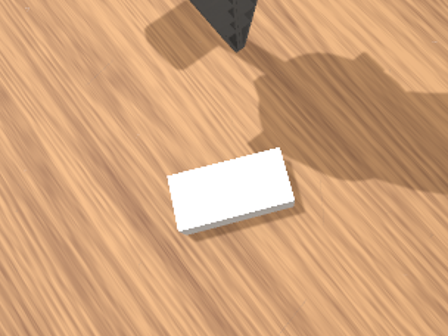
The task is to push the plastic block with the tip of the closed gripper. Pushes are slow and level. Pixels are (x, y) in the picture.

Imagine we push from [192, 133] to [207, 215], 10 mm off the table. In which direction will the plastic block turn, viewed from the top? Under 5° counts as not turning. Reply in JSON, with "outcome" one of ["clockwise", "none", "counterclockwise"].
{"outcome": "counterclockwise"}
